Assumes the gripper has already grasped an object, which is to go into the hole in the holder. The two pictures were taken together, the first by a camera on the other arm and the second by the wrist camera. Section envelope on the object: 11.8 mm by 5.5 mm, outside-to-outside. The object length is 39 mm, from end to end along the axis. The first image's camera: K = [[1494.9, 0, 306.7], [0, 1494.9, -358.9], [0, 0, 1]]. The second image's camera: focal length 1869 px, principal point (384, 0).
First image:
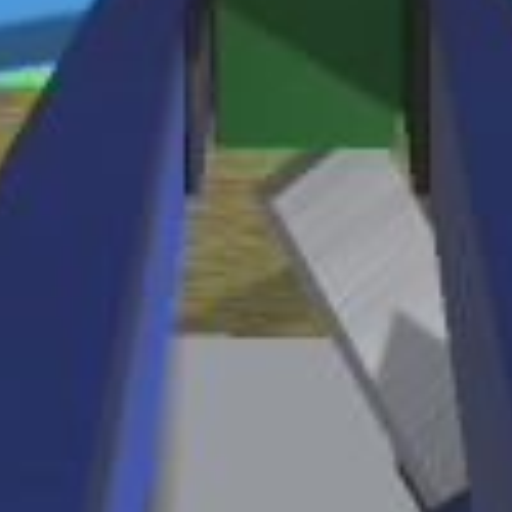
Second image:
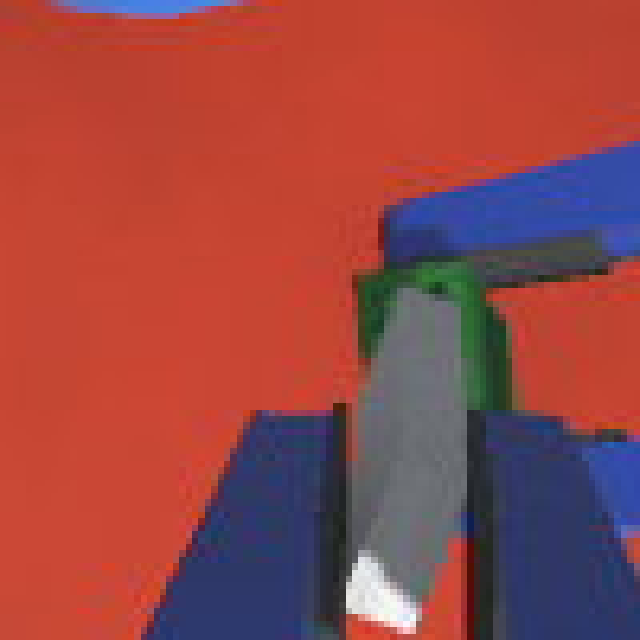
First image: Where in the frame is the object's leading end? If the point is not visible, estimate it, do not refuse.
(310, 156)
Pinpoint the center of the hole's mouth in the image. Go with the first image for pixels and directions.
(307, 122)
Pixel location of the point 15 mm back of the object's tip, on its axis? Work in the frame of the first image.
(387, 294)
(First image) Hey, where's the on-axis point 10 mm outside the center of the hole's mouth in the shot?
(307, 222)
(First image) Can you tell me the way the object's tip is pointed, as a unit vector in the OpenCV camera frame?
[-0.48, -0.88, -0.05]
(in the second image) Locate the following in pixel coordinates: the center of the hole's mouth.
(416, 355)
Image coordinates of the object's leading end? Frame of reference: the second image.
(406, 353)
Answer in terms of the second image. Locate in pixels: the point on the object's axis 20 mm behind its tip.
(405, 439)
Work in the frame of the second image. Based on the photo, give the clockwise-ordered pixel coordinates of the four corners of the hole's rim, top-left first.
(373, 290), (443, 281), (459, 421), (388, 431)
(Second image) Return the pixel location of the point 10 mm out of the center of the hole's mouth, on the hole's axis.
(398, 339)
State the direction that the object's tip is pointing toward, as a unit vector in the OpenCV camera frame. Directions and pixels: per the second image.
[0.02, -0.16, 0.99]
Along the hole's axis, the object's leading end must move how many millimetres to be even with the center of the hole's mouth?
4 mm
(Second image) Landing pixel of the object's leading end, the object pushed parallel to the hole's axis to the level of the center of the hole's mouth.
(413, 358)
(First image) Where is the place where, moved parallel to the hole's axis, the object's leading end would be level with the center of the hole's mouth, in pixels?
(310, 120)
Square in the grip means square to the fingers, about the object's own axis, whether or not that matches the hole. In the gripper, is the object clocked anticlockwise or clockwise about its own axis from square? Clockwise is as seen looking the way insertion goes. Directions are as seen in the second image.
clockwise
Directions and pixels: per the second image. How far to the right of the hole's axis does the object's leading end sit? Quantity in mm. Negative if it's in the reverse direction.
0
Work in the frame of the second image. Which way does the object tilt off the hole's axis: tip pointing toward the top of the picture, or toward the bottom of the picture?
up
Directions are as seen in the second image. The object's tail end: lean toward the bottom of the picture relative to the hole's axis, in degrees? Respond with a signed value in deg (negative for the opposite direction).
+28
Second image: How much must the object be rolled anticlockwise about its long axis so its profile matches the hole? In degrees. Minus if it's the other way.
+30
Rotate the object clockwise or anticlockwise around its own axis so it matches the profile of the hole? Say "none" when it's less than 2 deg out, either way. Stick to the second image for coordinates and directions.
anticlockwise
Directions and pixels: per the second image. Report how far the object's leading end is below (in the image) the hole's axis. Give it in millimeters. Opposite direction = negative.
0
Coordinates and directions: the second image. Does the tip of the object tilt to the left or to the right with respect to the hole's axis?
left
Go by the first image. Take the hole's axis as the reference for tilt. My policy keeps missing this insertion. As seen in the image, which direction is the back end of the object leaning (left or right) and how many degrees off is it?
Right, 29 degrees
